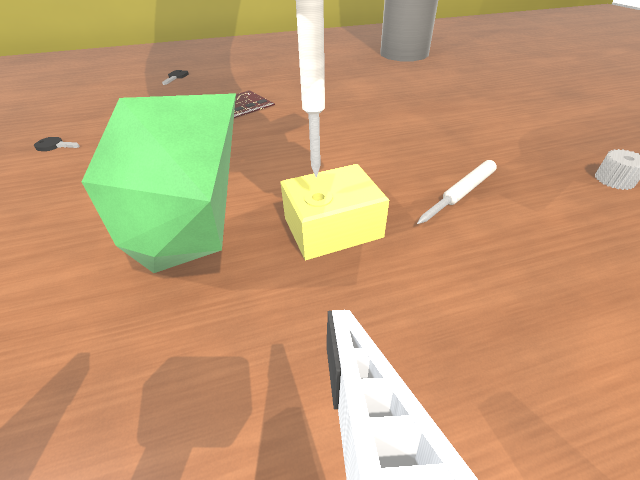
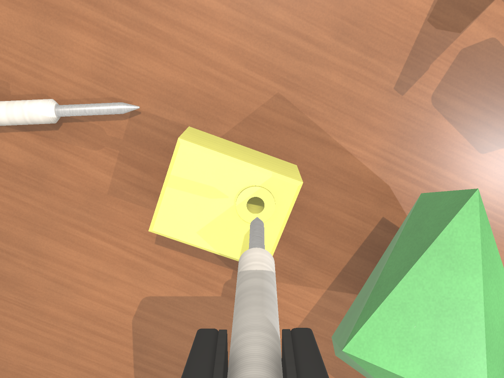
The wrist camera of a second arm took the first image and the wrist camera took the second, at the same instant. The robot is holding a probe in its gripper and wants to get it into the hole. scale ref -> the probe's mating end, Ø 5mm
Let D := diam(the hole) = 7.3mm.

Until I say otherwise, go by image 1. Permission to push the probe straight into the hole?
Yes. It's lined up and straight, so slide it straight in.

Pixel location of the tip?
(316, 177)

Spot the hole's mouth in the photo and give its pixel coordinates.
(318, 196)

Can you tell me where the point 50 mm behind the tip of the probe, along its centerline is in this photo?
(312, 80)

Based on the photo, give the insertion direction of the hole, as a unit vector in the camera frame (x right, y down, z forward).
[0.01, 0.73, 0.68]

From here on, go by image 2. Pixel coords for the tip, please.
(257, 218)

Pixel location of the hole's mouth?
(255, 205)

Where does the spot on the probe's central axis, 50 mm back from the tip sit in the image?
(256, 285)

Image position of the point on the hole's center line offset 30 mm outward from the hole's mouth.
(255, 234)

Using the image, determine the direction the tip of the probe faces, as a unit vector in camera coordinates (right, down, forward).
[0.02, -0.29, 0.96]

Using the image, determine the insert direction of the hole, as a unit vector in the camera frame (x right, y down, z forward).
[0.01, -0.29, 0.96]

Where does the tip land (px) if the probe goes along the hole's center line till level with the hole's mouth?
(257, 206)

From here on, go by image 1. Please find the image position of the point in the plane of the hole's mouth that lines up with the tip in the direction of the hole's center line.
(317, 196)

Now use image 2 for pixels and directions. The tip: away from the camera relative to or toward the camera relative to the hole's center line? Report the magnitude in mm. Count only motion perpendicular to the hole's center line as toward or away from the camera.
Away, 0.5 mm

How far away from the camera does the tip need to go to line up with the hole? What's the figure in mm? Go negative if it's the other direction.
-0.5
